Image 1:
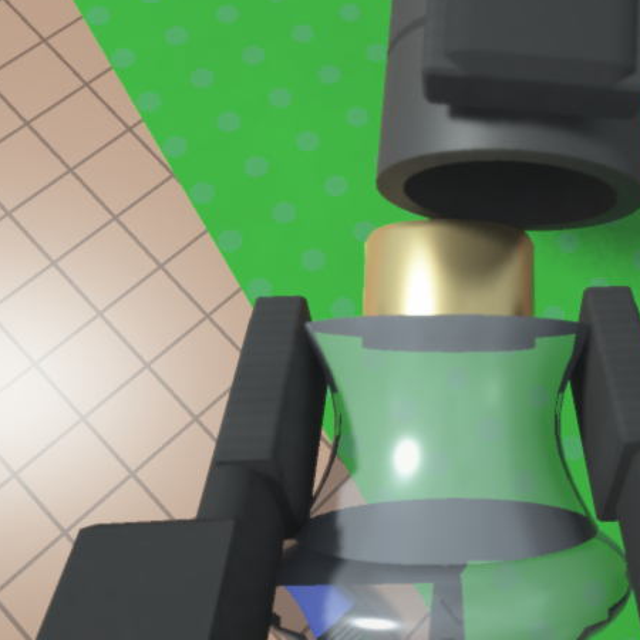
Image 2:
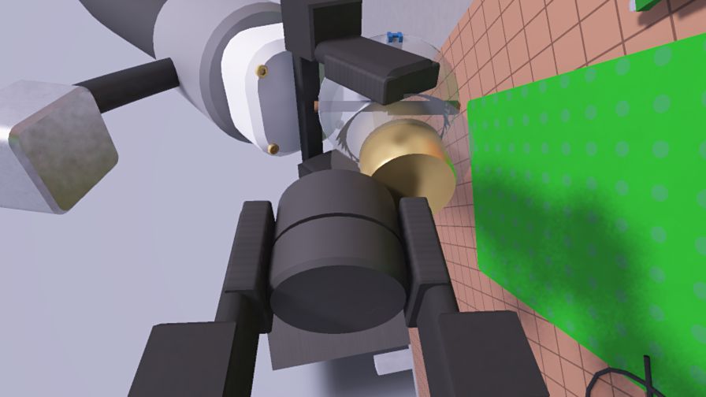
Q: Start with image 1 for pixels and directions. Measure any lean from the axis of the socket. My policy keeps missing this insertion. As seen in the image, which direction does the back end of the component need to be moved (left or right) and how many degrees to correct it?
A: Left, 3 degrees
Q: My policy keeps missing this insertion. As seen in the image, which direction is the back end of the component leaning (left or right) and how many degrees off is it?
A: Right, 3 degrees
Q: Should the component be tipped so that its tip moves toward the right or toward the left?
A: Its tip should move toward the right.
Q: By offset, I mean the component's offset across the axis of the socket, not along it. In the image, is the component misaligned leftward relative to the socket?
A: Yes
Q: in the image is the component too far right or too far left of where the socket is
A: too far left
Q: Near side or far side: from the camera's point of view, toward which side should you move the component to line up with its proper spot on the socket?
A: Near side
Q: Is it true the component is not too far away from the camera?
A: No
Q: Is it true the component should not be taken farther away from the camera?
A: Yes
